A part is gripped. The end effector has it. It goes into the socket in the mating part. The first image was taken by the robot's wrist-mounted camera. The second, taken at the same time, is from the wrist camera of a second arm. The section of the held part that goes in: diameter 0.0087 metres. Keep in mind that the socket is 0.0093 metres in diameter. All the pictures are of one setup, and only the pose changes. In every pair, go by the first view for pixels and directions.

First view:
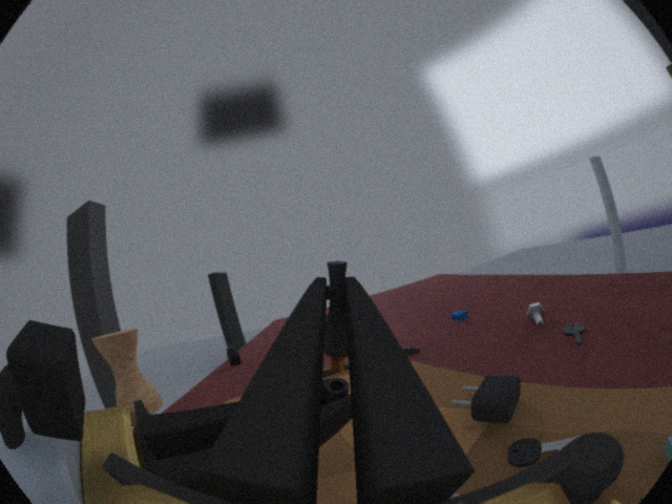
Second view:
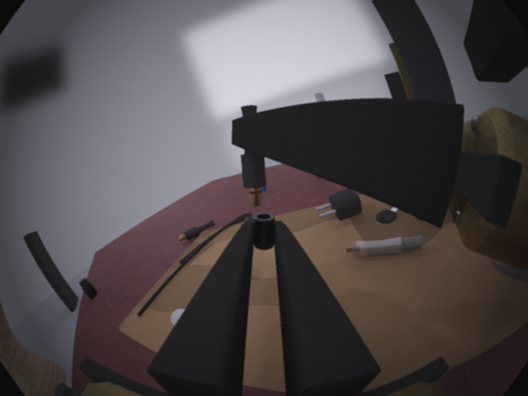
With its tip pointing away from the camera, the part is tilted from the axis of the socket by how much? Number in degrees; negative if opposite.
-6
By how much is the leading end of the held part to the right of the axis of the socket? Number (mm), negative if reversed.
0.4
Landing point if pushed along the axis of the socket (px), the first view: [337, 376]
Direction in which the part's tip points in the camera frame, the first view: [0.00, 1.00, 0.10]

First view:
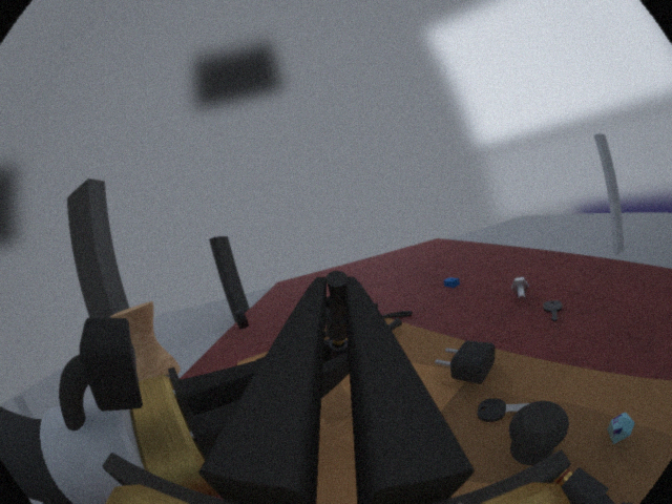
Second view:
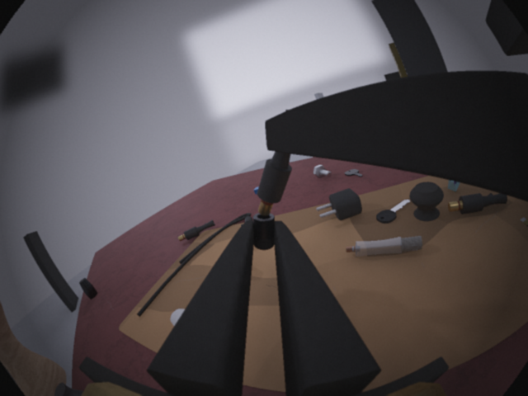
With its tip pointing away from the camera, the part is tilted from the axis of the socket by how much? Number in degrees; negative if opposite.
21
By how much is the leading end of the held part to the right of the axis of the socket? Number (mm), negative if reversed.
0.0
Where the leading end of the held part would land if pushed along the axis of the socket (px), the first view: [338, 343]
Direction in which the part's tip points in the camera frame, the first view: [0.02, 0.75, 0.67]

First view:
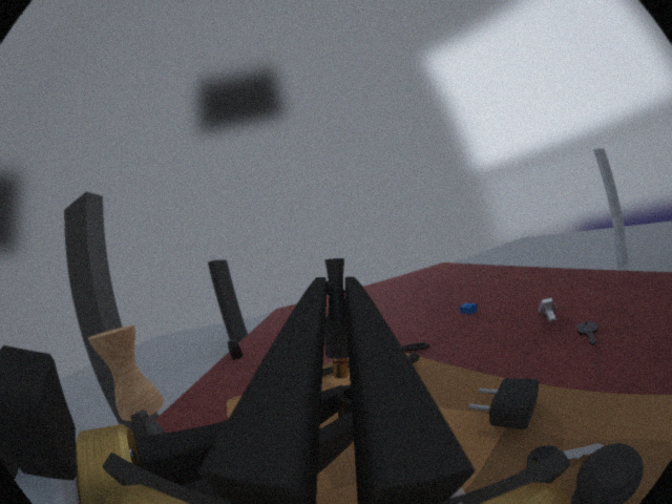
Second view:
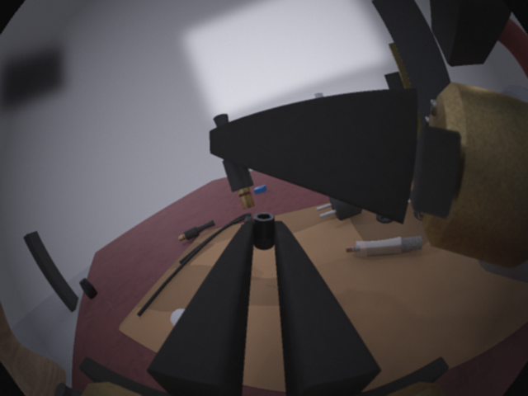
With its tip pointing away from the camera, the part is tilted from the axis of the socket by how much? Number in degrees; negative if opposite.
-22
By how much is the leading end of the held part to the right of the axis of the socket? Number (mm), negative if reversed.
-6.2
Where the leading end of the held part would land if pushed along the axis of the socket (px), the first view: [340, 382]
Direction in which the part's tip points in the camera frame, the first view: [0.05, 0.99, -0.14]

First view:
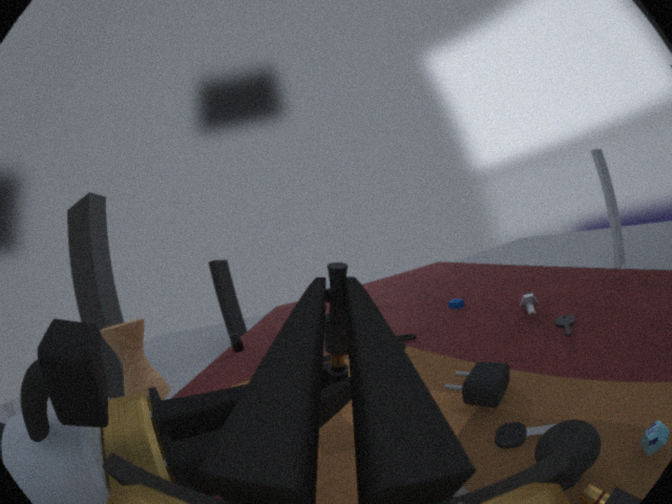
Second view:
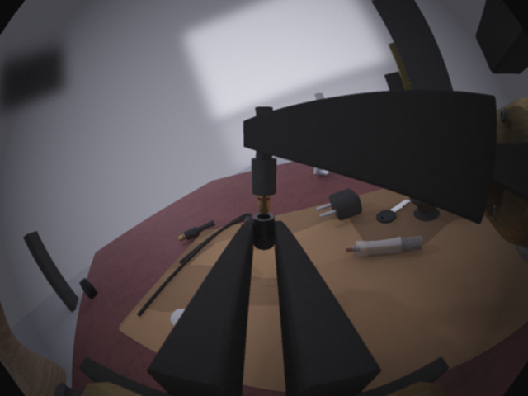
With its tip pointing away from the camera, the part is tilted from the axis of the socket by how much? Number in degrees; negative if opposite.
0
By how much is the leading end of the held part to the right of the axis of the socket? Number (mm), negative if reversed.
0.0
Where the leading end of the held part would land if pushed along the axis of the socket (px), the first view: [337, 367]
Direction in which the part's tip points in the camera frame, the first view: [0.00, 0.97, 0.25]

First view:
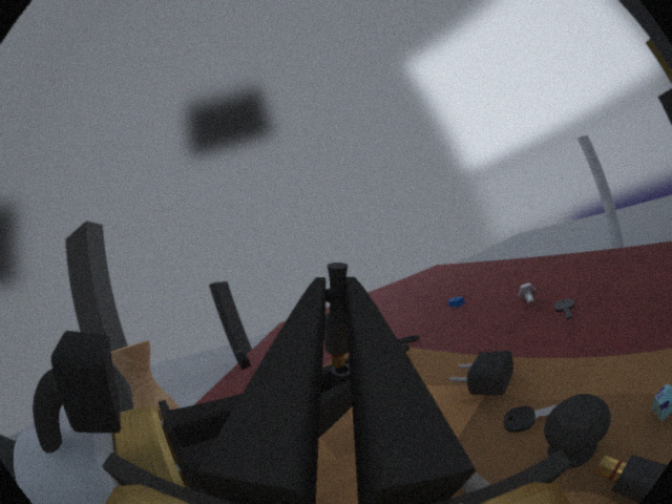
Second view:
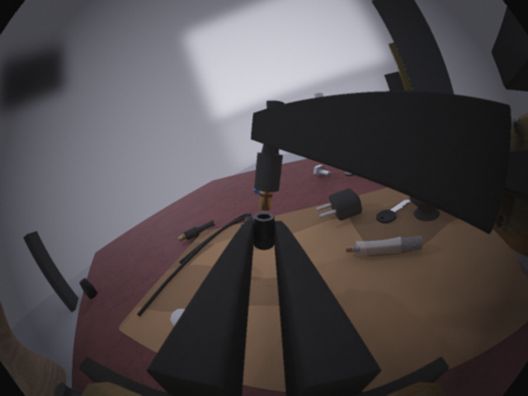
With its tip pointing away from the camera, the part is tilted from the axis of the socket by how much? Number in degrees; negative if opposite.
3
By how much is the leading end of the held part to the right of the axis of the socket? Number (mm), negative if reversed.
-2.5
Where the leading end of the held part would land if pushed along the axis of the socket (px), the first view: [338, 371]
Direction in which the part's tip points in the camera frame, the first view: [0.00, 0.97, 0.25]

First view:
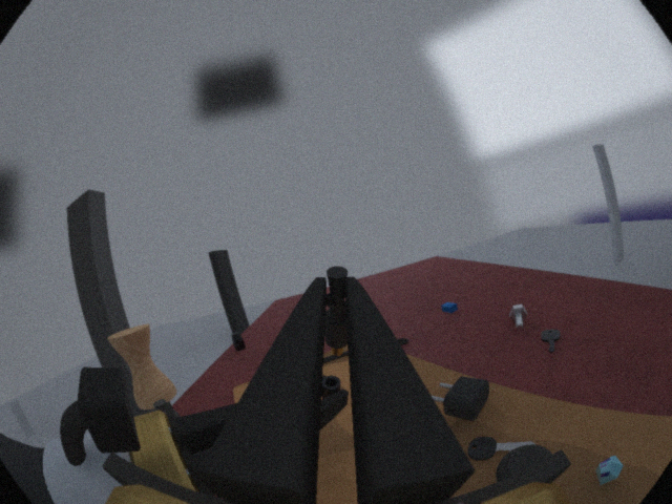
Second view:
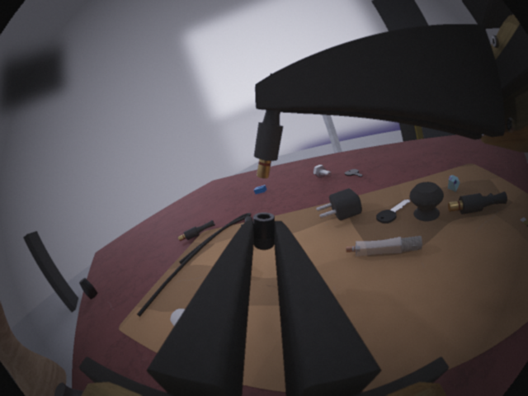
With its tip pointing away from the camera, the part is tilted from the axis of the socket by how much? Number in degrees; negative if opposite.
12
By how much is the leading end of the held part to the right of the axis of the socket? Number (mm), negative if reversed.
4.9
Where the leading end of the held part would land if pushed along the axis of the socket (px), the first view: [337, 376]
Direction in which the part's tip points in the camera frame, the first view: [0.00, 0.87, 0.49]
